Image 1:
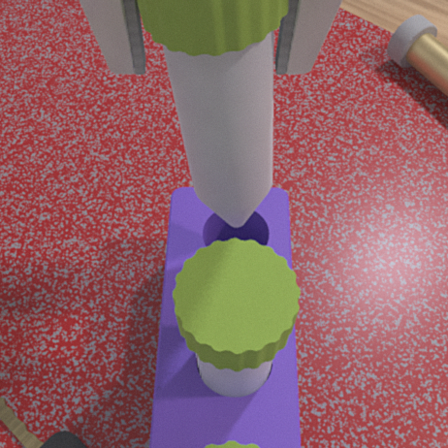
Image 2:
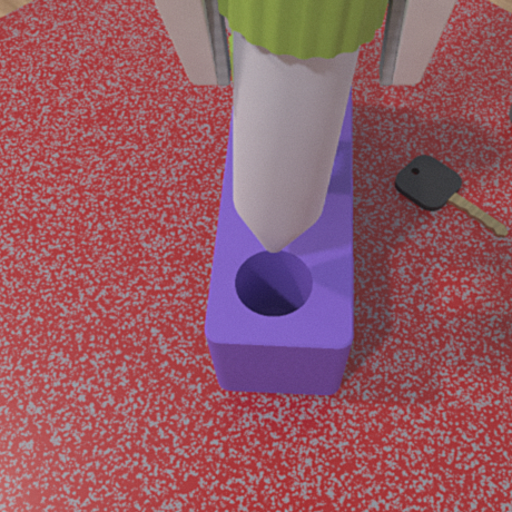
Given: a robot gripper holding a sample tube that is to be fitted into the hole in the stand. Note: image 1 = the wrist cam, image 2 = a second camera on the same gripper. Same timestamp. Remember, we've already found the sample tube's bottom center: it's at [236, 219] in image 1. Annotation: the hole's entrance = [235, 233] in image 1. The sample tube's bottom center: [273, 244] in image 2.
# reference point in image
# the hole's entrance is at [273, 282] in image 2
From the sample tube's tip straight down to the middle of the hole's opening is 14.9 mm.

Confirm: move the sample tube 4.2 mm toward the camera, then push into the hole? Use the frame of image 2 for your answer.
No. Tilt the sample tube's top 4° left, pivoting on its bottom. Then make that move, and push it straight in.
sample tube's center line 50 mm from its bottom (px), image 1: [224, 105]
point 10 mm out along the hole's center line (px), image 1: [236, 217]
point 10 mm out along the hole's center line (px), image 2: [273, 265]
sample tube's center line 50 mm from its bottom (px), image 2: [288, 114]
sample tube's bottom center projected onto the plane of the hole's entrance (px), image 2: [274, 271]
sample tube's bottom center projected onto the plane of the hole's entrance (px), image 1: [236, 243]
